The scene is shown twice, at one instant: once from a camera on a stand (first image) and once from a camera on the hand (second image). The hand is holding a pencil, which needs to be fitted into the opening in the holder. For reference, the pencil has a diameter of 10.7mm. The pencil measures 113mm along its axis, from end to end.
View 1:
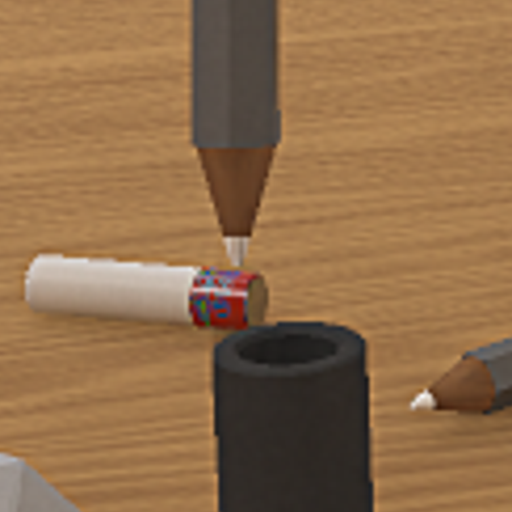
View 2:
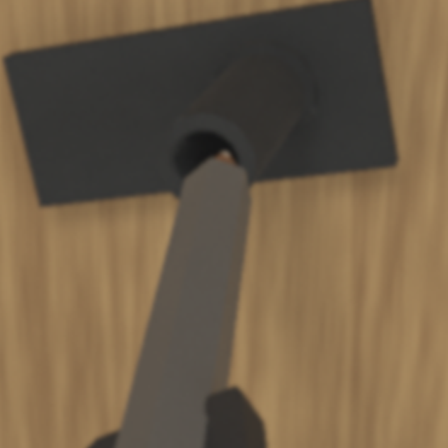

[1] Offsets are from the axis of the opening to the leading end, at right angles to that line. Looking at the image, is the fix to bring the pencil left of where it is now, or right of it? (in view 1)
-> The fix is to bring it right.
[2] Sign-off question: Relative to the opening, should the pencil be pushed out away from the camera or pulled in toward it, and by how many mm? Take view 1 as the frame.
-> In toward the camera, 5 mm
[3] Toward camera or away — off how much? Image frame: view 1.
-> 5 mm away from the camera.
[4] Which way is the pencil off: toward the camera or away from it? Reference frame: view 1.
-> Away from the camera, 5 mm.
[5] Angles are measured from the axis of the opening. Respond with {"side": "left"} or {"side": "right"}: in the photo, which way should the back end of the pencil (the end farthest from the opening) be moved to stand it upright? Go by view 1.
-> {"side": "left"}
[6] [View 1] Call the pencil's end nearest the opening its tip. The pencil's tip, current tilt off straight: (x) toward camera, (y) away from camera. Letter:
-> x
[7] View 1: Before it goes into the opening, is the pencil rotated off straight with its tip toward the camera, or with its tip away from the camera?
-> It's rotated with its tip toward the camera.
